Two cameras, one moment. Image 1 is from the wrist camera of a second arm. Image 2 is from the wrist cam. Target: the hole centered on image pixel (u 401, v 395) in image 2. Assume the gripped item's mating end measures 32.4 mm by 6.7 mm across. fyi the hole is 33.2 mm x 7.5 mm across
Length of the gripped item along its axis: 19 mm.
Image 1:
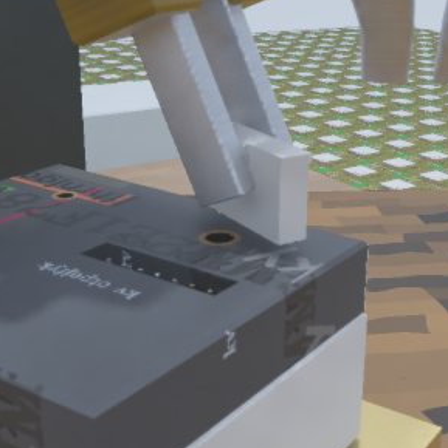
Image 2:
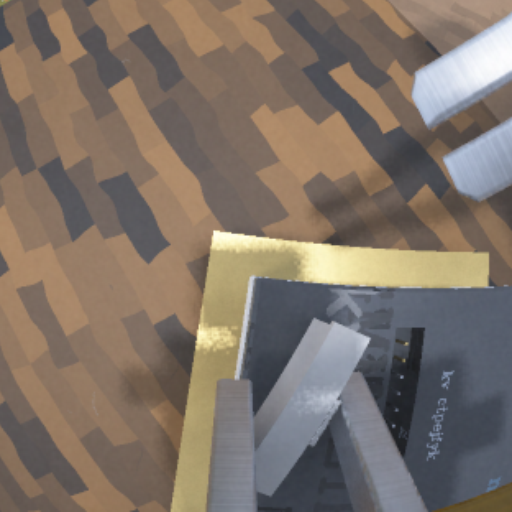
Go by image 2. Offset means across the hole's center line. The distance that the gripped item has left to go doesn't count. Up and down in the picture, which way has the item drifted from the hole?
Up

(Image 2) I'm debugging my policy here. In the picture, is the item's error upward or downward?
Upward

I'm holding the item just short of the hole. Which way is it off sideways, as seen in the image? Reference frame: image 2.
Left.

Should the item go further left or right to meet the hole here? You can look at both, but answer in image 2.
right

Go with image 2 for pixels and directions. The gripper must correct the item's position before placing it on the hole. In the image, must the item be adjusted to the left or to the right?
To the right

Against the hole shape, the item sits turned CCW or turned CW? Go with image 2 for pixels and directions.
CW

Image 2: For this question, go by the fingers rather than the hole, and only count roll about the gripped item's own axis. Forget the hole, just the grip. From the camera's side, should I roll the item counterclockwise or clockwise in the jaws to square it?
counterclockwise

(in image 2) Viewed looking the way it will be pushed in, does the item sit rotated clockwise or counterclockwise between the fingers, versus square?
clockwise
